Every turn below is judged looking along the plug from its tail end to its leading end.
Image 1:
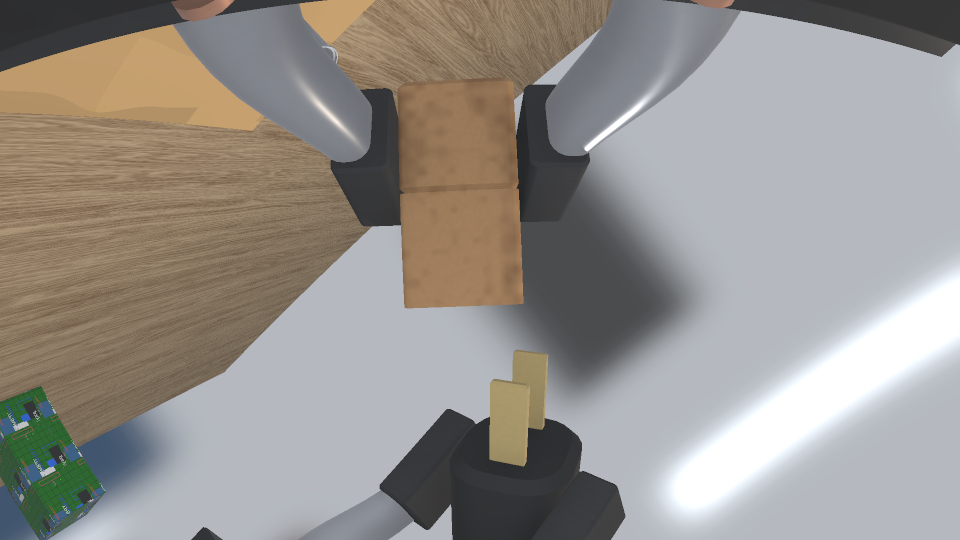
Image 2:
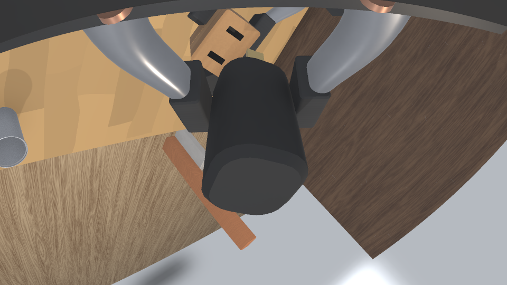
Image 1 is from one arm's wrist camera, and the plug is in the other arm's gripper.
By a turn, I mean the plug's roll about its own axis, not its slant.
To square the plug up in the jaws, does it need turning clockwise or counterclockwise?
counterclockwise
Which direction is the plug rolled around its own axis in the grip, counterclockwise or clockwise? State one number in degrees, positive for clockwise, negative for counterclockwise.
22.9
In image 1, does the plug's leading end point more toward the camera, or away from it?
toward
